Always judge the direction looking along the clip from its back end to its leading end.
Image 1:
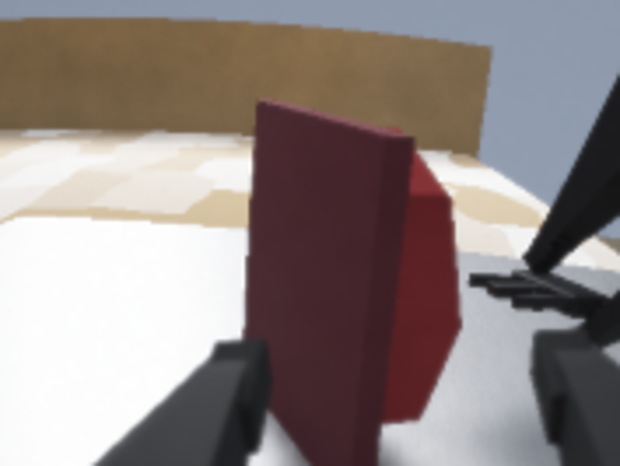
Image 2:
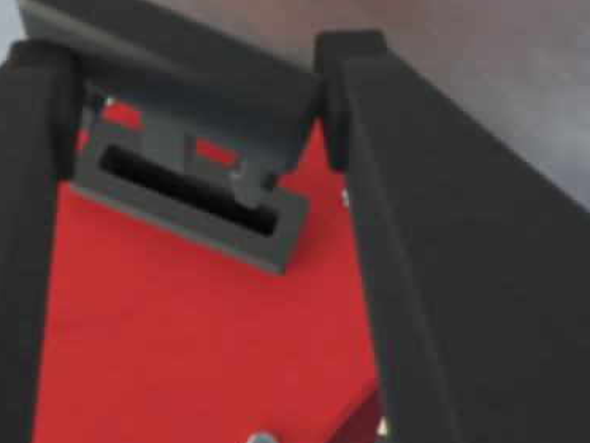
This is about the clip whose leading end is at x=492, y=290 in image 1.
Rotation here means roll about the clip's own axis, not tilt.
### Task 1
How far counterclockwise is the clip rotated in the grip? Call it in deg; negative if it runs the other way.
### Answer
-27.2
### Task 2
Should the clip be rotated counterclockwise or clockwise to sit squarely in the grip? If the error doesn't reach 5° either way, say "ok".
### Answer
Counterclockwise
